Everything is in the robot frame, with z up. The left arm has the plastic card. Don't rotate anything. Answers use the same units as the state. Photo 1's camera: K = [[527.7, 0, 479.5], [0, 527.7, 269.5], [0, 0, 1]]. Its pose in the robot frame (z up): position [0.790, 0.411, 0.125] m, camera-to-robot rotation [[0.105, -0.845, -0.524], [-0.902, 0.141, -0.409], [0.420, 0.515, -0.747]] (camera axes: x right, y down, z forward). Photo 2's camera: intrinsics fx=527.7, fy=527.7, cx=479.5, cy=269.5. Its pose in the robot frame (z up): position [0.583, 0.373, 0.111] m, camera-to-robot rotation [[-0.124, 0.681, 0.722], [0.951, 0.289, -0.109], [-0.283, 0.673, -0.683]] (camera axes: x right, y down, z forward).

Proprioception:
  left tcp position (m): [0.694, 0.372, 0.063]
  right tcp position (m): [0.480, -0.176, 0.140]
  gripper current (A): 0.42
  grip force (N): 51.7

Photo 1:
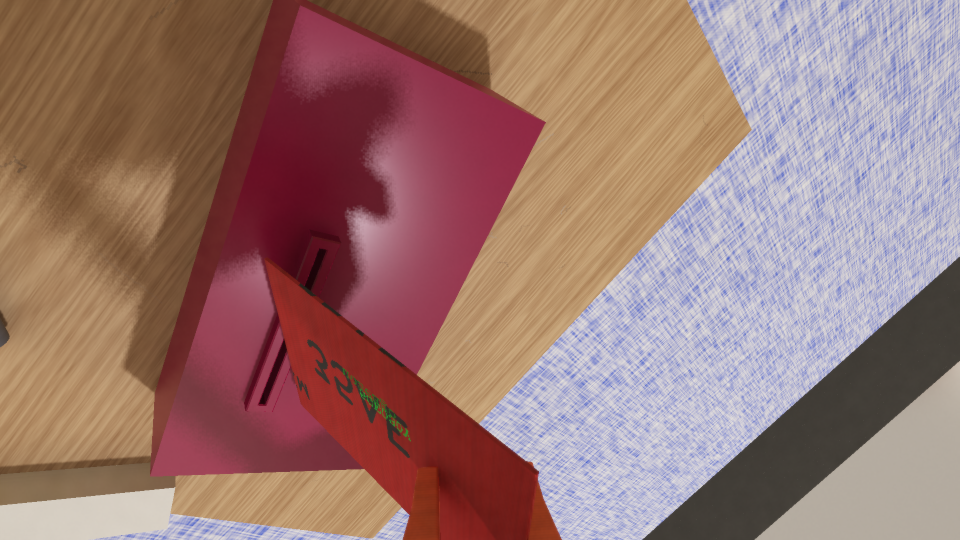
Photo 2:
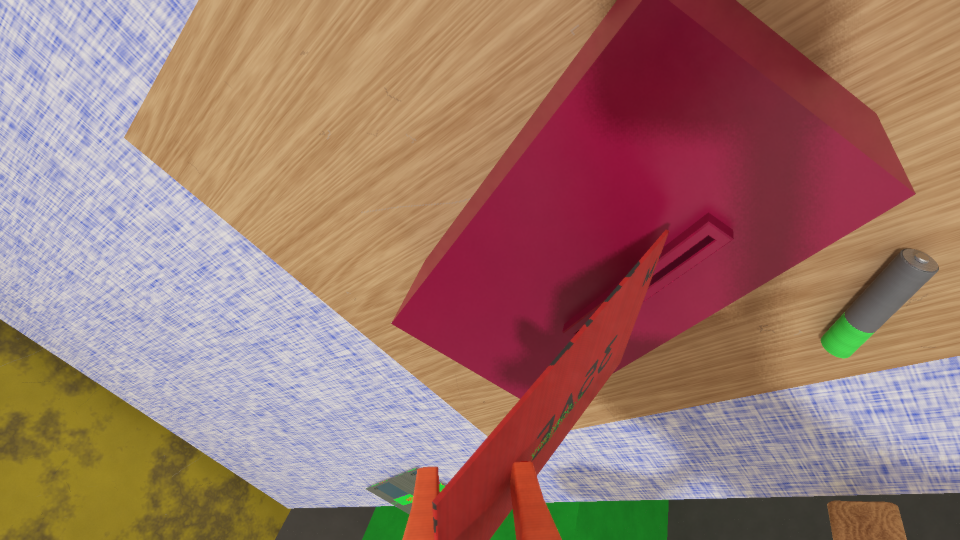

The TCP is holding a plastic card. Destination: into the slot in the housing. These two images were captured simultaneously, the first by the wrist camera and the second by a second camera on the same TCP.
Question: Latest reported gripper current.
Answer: 0.42 A
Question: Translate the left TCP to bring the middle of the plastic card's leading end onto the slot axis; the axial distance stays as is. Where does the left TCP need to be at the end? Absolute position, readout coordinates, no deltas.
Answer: [0.693, 0.370, 0.063]
